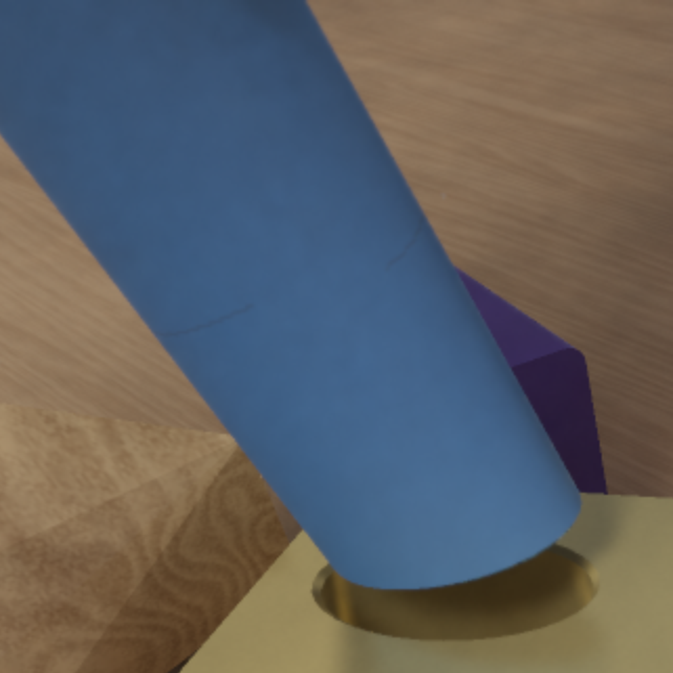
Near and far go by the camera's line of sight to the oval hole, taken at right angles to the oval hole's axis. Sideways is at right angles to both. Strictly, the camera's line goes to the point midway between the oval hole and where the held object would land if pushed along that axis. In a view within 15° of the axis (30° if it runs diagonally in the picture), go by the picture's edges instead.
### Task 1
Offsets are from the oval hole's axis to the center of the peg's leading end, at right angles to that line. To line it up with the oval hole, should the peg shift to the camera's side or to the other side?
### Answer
the camera's side
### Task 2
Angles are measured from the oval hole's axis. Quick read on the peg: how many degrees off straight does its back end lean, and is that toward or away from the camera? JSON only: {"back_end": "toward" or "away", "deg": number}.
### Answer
{"back_end": "toward", "deg": 3}
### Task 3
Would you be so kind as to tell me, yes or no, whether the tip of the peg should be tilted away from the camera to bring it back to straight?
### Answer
No
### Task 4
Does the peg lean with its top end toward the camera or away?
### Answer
toward
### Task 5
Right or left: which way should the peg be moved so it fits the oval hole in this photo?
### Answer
left
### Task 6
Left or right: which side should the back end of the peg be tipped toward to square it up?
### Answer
Right
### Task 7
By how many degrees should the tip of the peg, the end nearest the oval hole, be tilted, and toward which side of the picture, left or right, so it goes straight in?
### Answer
16° to the left
